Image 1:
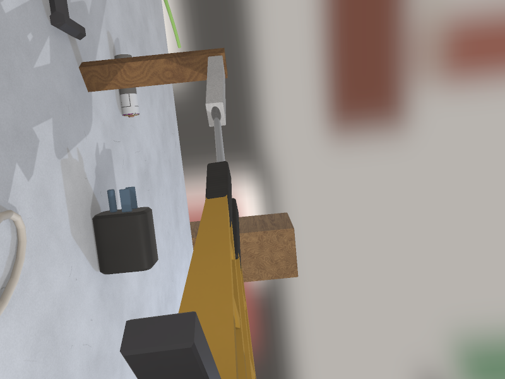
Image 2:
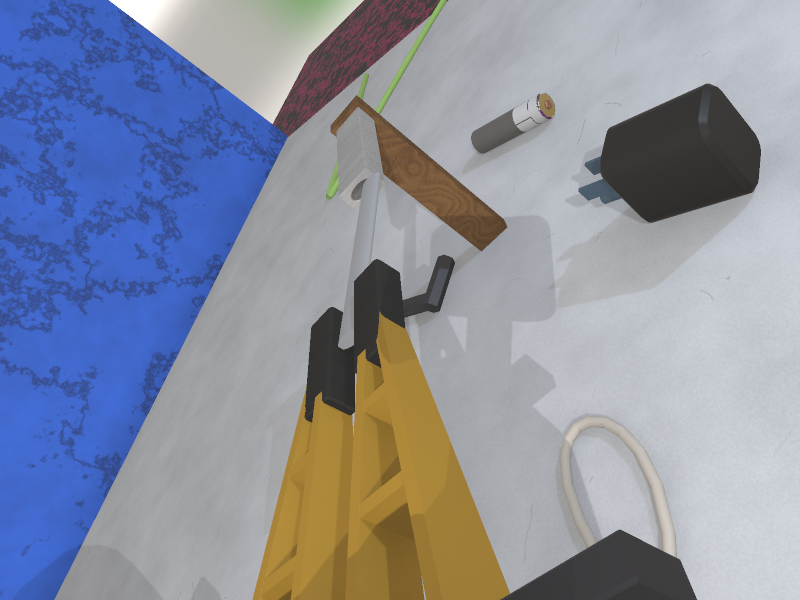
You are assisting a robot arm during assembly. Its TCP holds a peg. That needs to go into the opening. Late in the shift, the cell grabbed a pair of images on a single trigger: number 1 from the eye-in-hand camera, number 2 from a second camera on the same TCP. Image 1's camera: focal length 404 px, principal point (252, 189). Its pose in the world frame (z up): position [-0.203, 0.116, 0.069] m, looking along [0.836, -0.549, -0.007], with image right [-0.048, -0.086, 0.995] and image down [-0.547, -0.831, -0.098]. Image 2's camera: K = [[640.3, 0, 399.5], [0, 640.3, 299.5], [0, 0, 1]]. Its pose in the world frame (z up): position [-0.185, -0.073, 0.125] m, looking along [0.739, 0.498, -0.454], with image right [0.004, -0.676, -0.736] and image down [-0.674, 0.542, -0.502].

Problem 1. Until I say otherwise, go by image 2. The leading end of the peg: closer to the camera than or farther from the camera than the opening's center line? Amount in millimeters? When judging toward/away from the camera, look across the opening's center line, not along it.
4 mm closer

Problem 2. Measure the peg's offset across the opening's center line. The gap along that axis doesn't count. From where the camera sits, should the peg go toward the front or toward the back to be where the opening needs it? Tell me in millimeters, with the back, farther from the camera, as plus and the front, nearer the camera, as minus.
+4 mm

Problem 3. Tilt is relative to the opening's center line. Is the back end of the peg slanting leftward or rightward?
It slants leftward.

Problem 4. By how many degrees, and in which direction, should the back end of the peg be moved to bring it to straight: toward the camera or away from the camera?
2.2°, toward the camera

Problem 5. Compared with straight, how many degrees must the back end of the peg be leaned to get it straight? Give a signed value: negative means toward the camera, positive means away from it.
-2.2°

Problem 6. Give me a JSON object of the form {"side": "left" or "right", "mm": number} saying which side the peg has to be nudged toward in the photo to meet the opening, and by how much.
{"side": "left", "mm": 4}

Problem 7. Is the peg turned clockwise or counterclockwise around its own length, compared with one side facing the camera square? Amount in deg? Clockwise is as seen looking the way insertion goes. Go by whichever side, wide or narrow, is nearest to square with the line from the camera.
30.8° clockwise
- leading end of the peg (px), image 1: (217, 124)
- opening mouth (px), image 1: (215, 114)
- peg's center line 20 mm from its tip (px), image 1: (219, 141)
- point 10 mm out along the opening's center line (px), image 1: (215, 124)
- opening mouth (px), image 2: (362, 190)
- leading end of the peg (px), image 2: (371, 181)
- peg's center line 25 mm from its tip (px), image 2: (366, 219)
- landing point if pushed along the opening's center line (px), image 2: (371, 179)
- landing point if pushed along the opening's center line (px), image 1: (217, 122)

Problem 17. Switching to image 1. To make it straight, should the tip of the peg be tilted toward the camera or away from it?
The tip should be tilted 7.4° toward the camera.

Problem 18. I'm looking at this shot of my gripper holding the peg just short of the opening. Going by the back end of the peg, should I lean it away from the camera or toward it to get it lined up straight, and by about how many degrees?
Away from the camera, 7.4°
